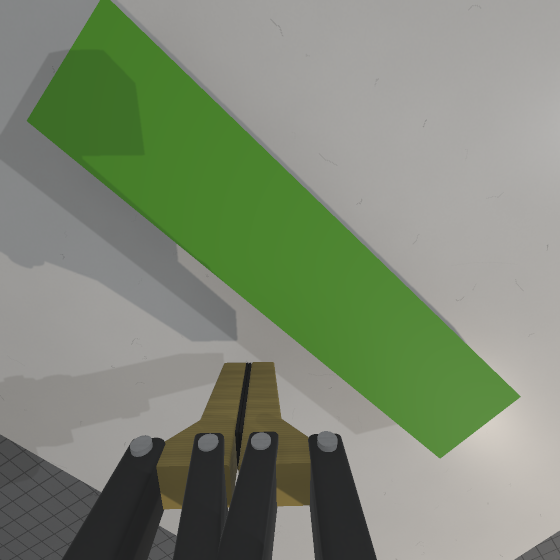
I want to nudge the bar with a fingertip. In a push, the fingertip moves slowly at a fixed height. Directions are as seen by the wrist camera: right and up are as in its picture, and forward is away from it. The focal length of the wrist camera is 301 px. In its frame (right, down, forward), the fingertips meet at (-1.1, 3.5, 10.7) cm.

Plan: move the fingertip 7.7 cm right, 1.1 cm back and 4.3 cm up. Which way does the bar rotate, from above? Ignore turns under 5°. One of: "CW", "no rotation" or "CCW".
CCW

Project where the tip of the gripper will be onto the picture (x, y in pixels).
(489, 253)

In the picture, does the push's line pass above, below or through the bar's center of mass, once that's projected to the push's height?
Below it

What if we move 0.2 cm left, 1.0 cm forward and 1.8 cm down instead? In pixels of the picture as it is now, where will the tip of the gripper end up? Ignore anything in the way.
(248, 416)

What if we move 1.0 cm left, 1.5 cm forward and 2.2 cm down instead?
(229, 419)
